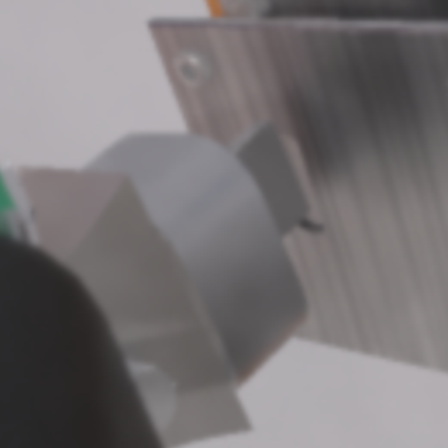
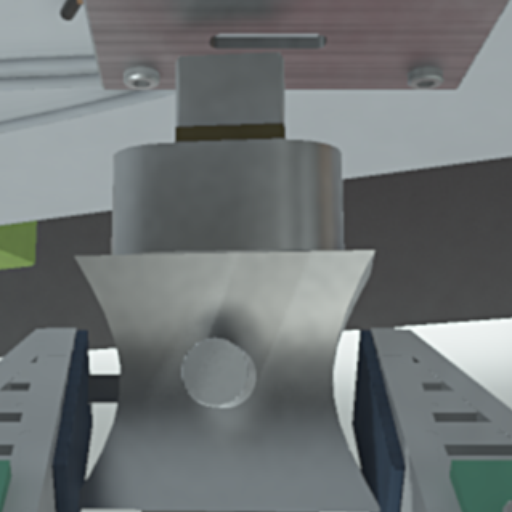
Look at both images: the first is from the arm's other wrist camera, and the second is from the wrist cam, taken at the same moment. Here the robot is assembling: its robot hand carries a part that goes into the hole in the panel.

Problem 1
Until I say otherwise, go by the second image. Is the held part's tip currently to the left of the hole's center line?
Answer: Yes
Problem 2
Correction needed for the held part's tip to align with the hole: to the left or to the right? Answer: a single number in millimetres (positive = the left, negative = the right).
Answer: -4.5
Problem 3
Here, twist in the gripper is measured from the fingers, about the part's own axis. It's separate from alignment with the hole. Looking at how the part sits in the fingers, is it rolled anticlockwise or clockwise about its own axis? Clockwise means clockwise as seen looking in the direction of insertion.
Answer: Anticlockwise
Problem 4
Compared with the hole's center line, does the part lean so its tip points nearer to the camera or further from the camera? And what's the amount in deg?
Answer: Nearer, 5 deg
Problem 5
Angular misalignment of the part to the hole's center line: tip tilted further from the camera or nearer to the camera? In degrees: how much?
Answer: Nearer, 5 deg
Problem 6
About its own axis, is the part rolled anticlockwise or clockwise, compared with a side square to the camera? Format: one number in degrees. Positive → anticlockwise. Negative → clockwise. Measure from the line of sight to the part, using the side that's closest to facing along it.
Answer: +6
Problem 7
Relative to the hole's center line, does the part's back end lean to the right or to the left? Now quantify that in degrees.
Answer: 0 deg
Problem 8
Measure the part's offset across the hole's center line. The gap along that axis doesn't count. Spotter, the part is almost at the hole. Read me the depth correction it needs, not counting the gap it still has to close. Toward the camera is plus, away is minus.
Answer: -1.8 mm
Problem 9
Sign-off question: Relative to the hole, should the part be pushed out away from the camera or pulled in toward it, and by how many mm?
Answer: Out away from the camera, 1.8 mm
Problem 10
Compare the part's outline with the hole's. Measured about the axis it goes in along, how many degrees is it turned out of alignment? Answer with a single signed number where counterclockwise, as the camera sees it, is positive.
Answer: +7 degrees
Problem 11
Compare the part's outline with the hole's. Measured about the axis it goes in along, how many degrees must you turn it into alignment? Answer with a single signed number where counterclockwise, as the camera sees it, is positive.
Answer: -7 degrees
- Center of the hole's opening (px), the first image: (297, 184)
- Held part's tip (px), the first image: (284, 166)
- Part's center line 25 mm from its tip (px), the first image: (131, 301)
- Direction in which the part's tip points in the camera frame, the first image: [0.73, -0.55, 0.41]
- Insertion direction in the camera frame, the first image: [0.67, -0.56, 0.48]
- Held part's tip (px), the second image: (229, 57)
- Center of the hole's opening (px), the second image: (268, 42)
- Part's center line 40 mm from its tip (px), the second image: (231, 408)
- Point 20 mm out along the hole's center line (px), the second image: (271, 204)
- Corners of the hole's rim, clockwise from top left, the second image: (209, 34), (328, 34), (324, 48), (209, 48)
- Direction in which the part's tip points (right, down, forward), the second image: [0.00, -0.98, 0.19]
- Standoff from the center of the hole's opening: 2.7 mm
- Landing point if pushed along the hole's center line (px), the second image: (229, 36)
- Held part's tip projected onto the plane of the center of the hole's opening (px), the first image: (297, 152)
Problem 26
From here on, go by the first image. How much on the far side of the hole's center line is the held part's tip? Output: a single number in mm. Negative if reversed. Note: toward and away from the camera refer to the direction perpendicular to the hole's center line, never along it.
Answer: -4.1
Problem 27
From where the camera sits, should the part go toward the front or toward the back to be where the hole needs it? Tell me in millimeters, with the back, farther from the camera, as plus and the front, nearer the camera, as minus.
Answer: +4.1 mm
